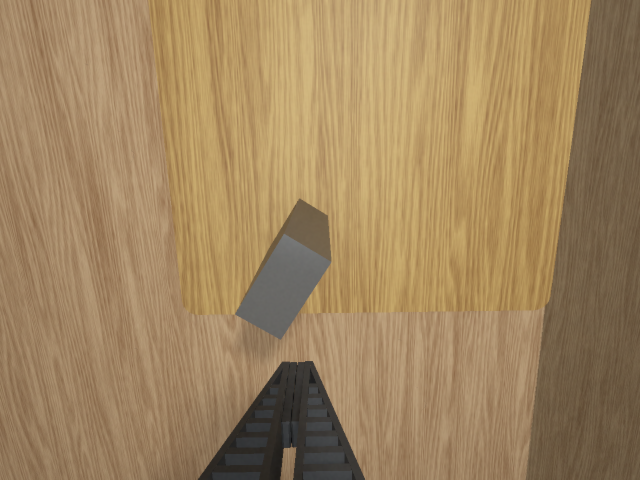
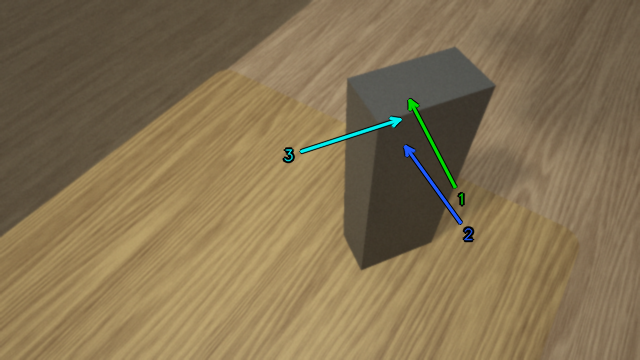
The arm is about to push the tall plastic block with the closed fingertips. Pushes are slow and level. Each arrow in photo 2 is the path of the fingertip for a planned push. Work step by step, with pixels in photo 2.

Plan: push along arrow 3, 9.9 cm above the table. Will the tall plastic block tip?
Center of mass: (399, 179)
Path: (301, 151) to (399, 119)
The push is 9.9 cm up, and the edge of the base is 2.2 cm past the center of mass.
Tipping takes table friction over about 0.2, and most tables have more.
Answer: Yes
